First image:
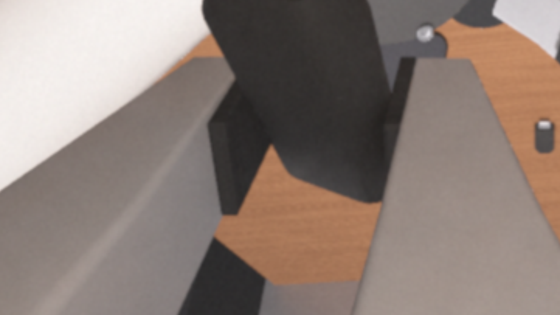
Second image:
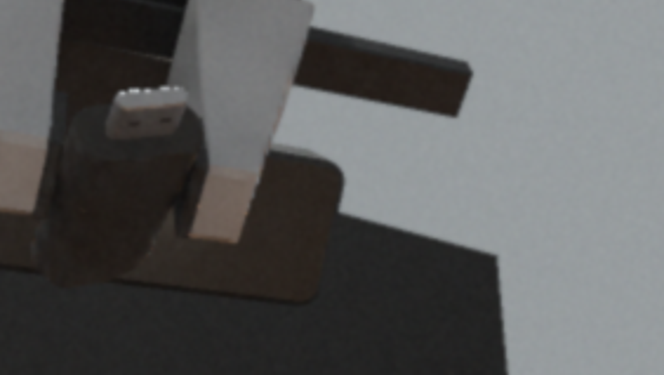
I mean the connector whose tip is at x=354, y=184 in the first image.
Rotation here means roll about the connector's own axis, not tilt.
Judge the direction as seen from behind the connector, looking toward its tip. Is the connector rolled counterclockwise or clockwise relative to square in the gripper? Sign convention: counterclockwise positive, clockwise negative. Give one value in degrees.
-19
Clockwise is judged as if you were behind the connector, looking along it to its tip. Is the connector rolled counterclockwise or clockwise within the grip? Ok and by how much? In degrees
clockwise, 19°
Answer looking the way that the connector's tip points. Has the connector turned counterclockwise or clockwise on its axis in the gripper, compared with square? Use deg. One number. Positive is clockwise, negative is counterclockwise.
19
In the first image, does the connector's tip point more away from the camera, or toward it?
away
